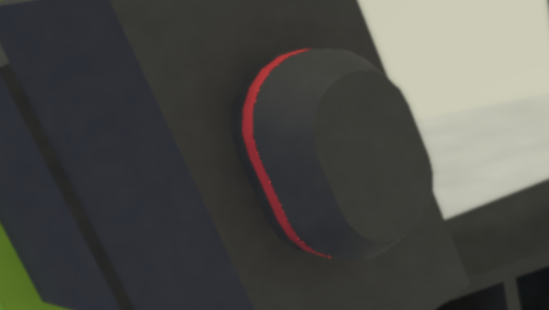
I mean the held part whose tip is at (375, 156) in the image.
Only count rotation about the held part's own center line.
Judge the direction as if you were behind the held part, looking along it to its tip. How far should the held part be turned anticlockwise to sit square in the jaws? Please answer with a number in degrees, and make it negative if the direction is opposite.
+13
